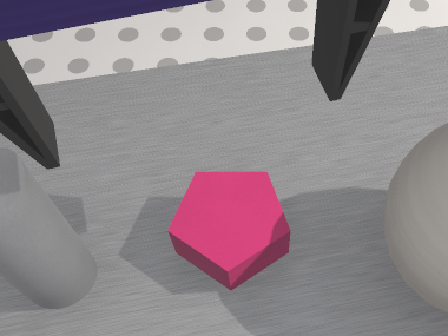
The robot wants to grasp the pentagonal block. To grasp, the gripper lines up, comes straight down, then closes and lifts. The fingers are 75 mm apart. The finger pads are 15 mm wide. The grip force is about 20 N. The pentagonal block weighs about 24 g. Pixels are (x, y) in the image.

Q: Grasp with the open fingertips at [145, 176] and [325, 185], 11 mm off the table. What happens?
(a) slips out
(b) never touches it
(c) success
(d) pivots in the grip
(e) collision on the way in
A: c
